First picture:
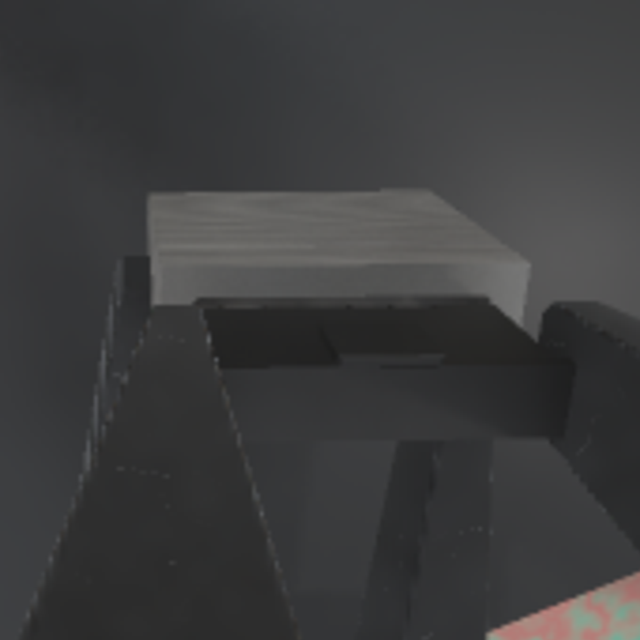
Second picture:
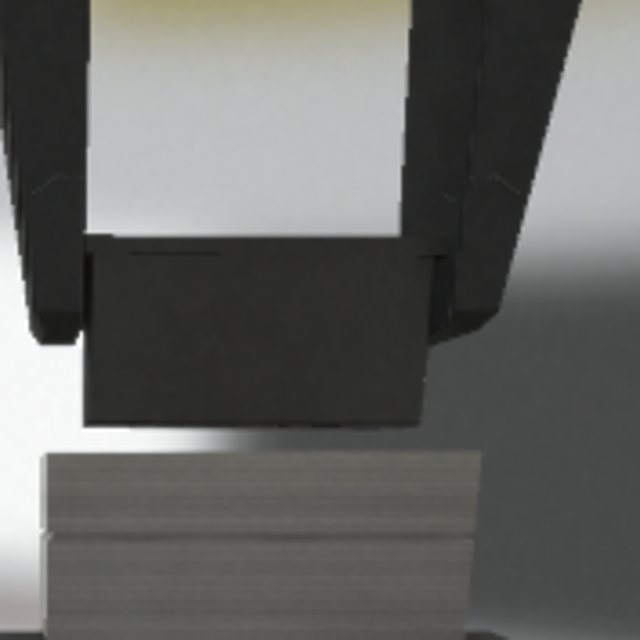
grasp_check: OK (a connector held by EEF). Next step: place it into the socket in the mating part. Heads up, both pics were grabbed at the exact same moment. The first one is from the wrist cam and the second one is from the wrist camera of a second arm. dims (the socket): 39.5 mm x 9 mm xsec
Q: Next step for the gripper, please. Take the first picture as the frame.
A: It's lined up and straight, so push it straight in.

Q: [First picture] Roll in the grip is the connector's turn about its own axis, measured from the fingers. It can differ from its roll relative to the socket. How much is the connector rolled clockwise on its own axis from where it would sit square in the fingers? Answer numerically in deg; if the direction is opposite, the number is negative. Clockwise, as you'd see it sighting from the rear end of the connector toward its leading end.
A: 0
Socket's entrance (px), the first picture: [339, 328]
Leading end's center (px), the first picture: [345, 336]
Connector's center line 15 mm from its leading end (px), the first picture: [374, 383]
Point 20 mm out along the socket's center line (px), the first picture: [377, 390]
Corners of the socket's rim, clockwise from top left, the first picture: [192, 298], [492, 295], [483, 358], [191, 360]
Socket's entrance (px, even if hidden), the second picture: [243, 453]
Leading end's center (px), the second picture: [245, 427]
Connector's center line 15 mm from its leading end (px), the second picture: [252, 295]
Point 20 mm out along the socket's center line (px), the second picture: [252, 278]
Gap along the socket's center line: 3.1 mm
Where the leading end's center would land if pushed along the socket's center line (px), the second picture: [244, 453]
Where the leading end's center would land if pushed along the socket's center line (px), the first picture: [340, 328]

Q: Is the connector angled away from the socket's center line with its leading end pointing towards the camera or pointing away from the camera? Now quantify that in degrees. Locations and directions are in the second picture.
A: 0 deg
